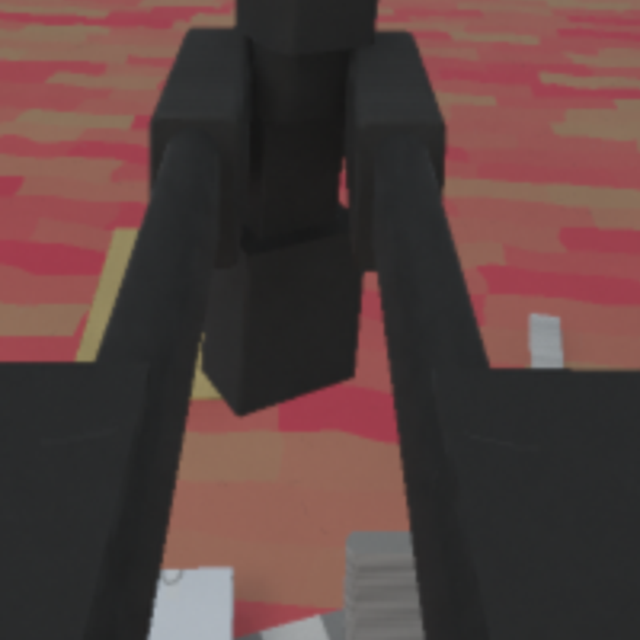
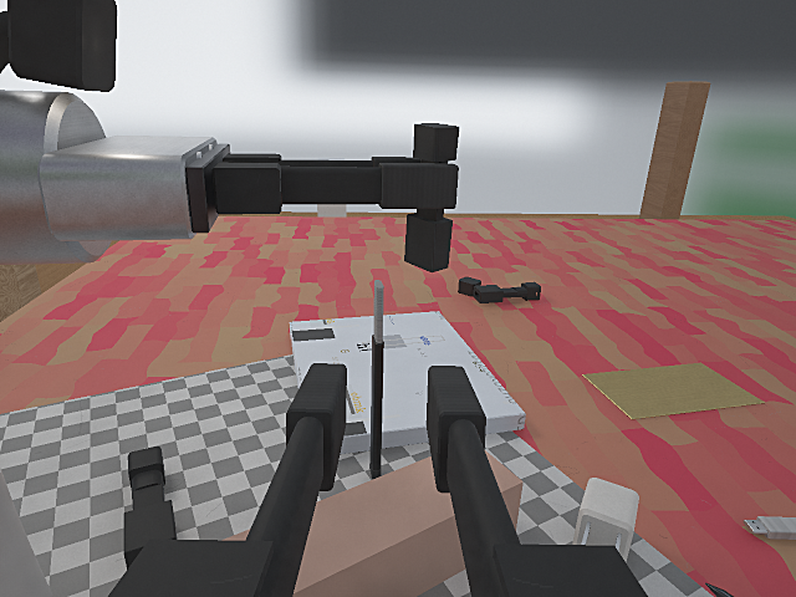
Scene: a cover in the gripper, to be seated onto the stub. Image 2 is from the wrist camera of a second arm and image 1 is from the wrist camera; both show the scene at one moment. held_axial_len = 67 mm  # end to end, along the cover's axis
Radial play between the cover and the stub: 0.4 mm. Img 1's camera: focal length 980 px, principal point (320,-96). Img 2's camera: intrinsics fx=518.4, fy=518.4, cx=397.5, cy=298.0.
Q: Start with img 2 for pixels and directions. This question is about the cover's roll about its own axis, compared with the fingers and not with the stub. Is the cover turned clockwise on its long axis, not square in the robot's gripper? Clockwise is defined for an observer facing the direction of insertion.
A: No
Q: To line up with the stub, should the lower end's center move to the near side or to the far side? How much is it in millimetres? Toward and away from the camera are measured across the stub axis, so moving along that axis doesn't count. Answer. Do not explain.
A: 20.0 mm to the near side
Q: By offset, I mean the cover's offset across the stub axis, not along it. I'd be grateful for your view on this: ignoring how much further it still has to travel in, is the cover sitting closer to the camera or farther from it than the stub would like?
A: farther
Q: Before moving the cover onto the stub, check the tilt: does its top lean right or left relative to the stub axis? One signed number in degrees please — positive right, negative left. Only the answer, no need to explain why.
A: 1.2
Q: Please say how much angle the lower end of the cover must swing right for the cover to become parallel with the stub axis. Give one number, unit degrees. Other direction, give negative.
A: 1.2
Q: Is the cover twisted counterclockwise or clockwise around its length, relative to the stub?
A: Counterclockwise
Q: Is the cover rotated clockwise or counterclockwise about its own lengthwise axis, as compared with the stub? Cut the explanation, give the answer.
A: Counterclockwise
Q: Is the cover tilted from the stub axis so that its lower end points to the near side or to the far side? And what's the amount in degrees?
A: 2.7 deg to the far side
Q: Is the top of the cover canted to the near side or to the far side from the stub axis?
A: Near side
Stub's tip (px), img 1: (390,542)
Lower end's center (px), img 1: (278,373)
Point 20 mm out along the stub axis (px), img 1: (397,396)
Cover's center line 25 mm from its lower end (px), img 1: (289,217)
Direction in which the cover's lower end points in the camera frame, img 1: [-0.07, 0.98, 0.16]
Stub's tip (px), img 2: (379,283)
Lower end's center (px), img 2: (425,264)
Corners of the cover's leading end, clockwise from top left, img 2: (403,261), (420,256), (449,268), (431,273)
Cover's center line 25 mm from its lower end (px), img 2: (429,216)
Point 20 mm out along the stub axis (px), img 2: (379,242)
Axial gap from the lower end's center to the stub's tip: 4.1 mm
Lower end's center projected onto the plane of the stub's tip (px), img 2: (425,272)
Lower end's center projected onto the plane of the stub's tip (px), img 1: (277,398)
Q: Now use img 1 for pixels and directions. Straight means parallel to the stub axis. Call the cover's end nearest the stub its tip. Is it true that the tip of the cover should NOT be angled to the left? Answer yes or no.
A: yes
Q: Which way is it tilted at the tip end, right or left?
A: left
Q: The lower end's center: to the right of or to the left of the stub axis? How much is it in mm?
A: 15.9 mm left
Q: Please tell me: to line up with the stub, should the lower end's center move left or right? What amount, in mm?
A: 15.9 mm right
